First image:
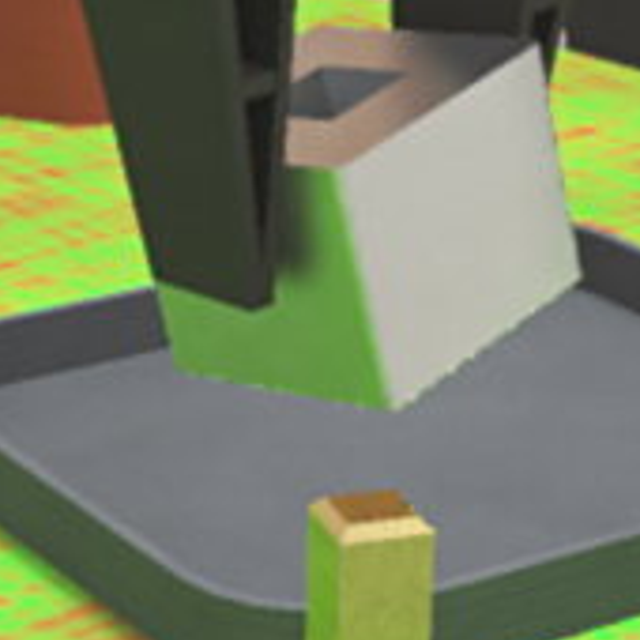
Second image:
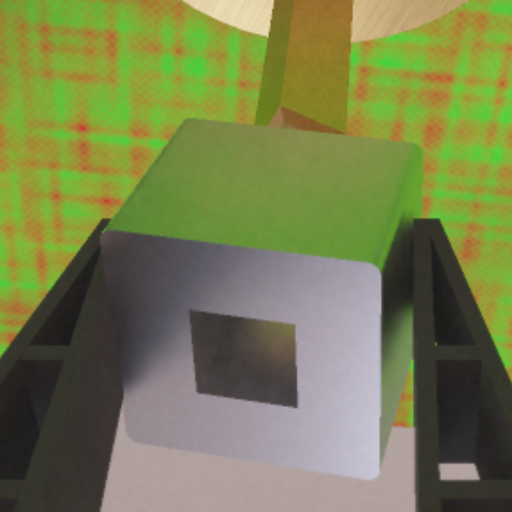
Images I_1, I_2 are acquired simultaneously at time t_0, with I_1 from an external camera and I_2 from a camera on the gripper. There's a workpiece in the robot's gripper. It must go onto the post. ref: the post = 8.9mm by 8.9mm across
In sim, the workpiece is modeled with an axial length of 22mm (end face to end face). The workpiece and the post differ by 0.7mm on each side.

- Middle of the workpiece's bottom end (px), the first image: (377, 324)
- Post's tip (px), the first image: (370, 506)
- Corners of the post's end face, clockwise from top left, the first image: (324, 496), (392, 488), (417, 516), (348, 525)
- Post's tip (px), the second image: (296, 150)
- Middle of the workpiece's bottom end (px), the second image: (304, 232)
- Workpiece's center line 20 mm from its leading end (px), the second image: (250, 347)
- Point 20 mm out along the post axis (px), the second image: (284, 263)
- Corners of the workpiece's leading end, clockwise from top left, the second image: (181, 115), (424, 142), (418, 341), (198, 311)
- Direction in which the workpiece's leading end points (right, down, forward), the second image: [0.20, -0.49, 0.85]
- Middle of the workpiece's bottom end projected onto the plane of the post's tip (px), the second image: (312, 141)
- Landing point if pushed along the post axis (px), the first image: (372, 495)
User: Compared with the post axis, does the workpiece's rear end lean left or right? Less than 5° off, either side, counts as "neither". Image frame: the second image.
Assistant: Left
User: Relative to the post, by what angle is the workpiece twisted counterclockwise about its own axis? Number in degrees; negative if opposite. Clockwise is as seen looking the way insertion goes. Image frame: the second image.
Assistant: +29
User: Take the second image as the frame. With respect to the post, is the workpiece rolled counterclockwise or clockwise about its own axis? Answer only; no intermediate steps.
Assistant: Counterclockwise
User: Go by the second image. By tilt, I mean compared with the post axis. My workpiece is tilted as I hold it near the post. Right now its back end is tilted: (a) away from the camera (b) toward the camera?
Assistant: b
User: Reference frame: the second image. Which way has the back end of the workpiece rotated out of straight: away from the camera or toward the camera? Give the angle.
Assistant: Toward the camera, 6°
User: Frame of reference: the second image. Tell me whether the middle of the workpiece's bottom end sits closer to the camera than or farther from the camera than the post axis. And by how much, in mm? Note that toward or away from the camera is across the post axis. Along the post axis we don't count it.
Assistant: Closer, 2 mm
